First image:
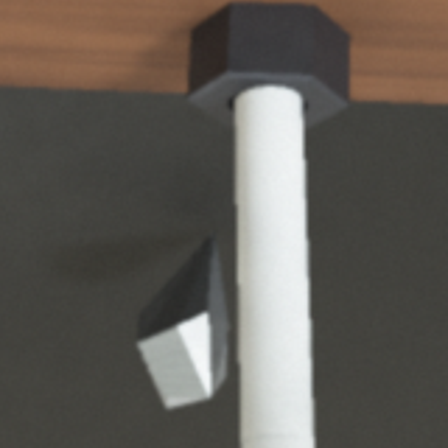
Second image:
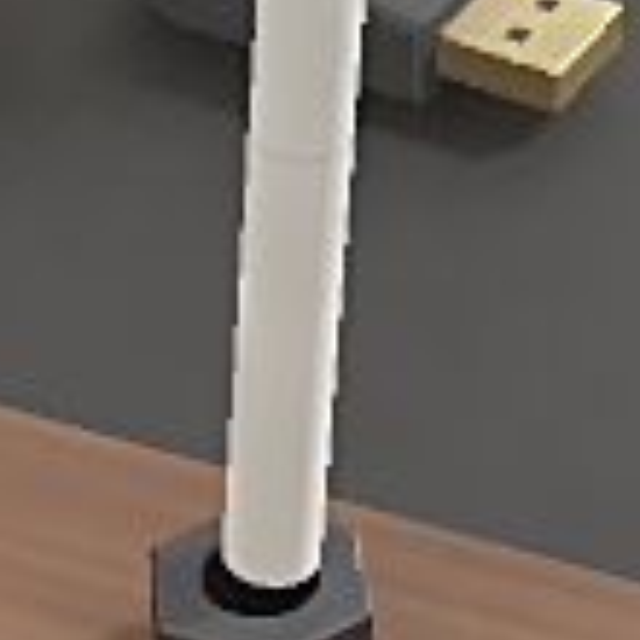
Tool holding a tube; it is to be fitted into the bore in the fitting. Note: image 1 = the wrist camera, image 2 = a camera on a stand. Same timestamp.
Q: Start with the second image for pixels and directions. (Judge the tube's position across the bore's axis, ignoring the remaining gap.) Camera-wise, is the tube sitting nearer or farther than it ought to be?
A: farther

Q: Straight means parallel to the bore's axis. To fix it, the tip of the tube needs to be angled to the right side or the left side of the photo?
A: It needs to be angled to the right side.

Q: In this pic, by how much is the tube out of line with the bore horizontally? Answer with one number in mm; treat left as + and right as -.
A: -0.8 mm
